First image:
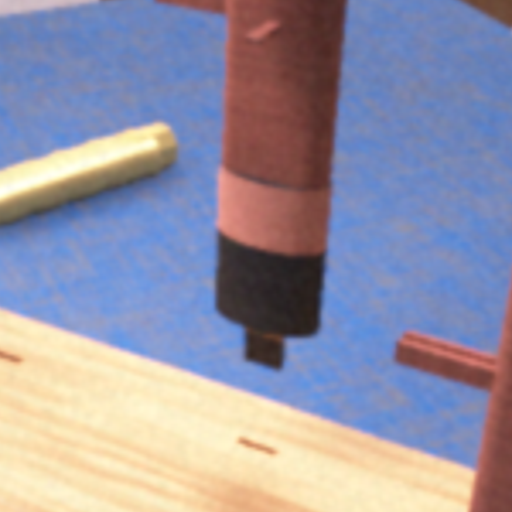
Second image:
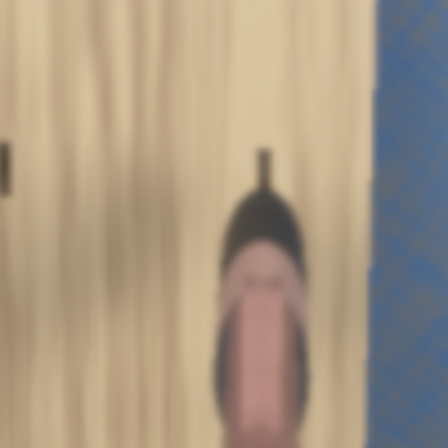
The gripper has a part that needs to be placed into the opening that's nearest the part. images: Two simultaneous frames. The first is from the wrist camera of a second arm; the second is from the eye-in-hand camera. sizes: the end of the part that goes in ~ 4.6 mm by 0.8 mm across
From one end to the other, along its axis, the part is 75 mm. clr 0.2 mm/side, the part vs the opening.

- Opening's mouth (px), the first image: (258, 446)
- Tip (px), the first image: (263, 364)
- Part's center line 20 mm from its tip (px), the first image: (273, 200)
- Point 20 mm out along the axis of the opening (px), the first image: (267, 297)
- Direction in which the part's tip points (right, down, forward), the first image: [0.03, 0.81, 0.58]
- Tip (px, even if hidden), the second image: (263, 233)
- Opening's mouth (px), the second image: (264, 178)
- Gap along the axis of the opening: 11.4 mm
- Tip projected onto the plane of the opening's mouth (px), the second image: (264, 178)
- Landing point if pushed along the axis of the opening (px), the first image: (258, 446)
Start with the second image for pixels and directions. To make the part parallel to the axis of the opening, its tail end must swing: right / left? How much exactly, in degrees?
0.0 degrees
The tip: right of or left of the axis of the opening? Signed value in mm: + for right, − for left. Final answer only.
0.0
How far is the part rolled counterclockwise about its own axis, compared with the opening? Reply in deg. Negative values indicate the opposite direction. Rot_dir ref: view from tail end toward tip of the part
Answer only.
0.0
